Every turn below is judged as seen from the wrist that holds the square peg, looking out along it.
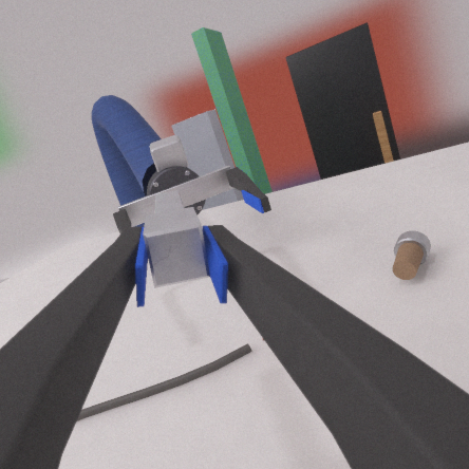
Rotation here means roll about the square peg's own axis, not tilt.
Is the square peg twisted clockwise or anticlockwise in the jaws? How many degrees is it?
10 degrees anticlockwise

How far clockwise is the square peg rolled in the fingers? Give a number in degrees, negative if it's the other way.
-10

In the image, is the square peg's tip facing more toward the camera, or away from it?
Away
